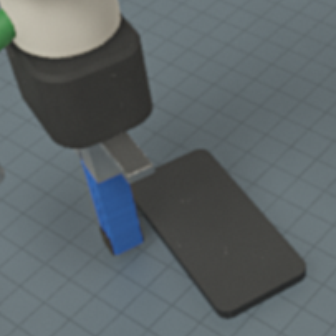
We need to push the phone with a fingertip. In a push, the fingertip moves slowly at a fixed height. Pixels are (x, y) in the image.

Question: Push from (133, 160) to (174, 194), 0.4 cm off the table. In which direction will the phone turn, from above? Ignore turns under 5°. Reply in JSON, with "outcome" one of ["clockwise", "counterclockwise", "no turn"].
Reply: {"outcome": "no turn"}
